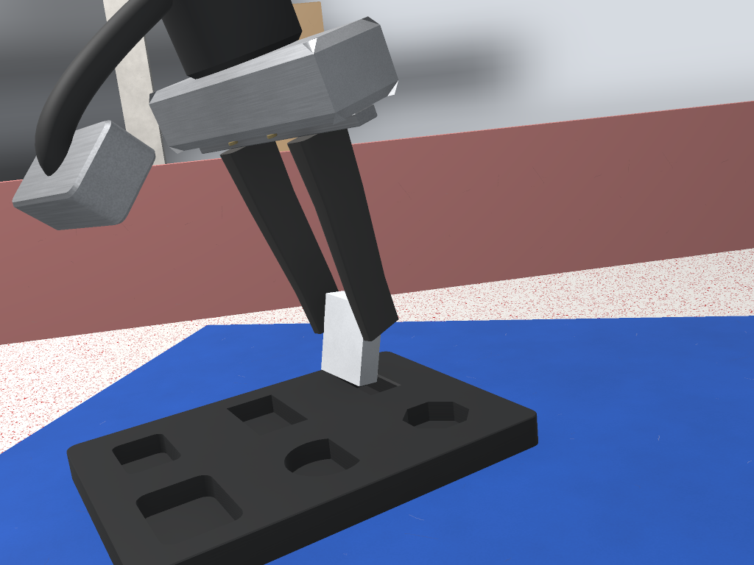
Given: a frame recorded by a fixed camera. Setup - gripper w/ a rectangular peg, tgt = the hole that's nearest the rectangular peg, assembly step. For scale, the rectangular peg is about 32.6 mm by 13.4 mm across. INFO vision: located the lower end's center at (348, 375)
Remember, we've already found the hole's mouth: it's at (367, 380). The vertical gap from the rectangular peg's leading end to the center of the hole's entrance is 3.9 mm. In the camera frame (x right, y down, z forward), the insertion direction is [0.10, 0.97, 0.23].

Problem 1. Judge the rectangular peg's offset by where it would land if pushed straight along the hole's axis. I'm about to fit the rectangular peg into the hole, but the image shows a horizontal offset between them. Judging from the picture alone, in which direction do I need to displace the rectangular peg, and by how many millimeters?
Right, 10.4 mm.

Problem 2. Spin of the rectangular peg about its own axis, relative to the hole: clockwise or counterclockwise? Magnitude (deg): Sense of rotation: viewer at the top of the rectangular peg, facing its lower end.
12° counterclockwise

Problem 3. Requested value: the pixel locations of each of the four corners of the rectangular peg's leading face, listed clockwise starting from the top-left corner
(321, 369), (338, 365), (376, 381), (359, 386)

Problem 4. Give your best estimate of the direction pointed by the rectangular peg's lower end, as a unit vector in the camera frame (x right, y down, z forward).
[-0.08, 0.97, 0.21]

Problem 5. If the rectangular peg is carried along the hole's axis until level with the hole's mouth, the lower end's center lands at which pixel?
(349, 381)

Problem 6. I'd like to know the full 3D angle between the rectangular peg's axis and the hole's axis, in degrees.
10
